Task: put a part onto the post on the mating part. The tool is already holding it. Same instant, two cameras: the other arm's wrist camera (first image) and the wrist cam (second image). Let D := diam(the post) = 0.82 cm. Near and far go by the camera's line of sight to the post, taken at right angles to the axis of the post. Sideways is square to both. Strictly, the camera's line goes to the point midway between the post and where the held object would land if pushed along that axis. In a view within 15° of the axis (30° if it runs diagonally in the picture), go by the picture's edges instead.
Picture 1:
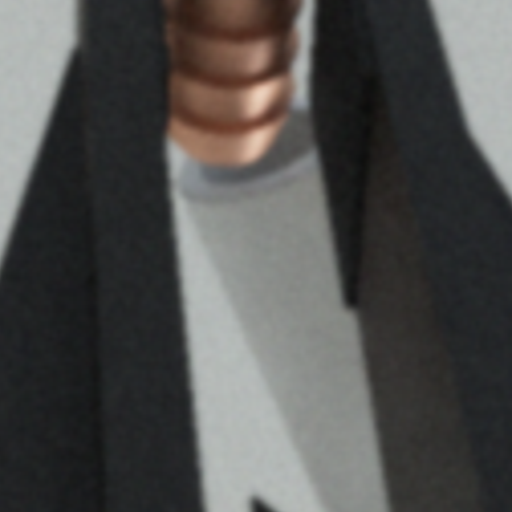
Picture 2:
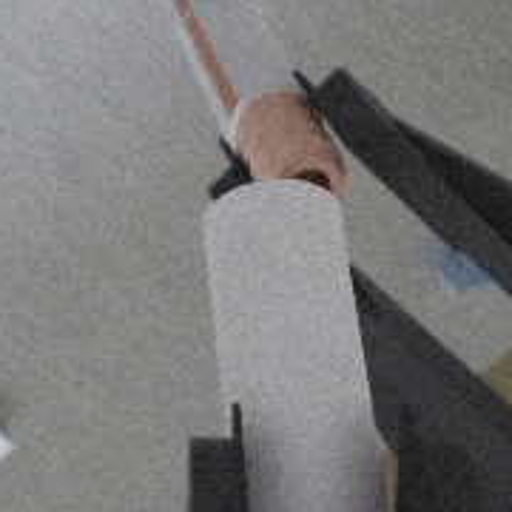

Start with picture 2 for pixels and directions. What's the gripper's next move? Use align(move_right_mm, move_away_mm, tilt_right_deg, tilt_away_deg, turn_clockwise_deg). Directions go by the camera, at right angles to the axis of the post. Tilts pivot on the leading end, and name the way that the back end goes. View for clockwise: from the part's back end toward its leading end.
align(4.0, 2.3, 15, -31, 0)
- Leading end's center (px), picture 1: (263, 145)
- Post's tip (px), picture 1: (221, 123)
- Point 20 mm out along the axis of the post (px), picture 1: (203, 338)
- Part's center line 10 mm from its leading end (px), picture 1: (325, 285)
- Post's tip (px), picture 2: (309, 189)
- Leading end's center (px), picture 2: (270, 214)
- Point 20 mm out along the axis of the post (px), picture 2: (360, 285)
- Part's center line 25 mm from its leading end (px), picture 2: (308, 481)
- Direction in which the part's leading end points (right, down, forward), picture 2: [-0.06, -0.84, 0.55]
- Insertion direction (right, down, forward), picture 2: [-0.09, -0.38, 0.92]
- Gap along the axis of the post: 0.006 m
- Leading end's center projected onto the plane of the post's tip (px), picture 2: (258, 188)
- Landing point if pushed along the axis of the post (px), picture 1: (269, 79)
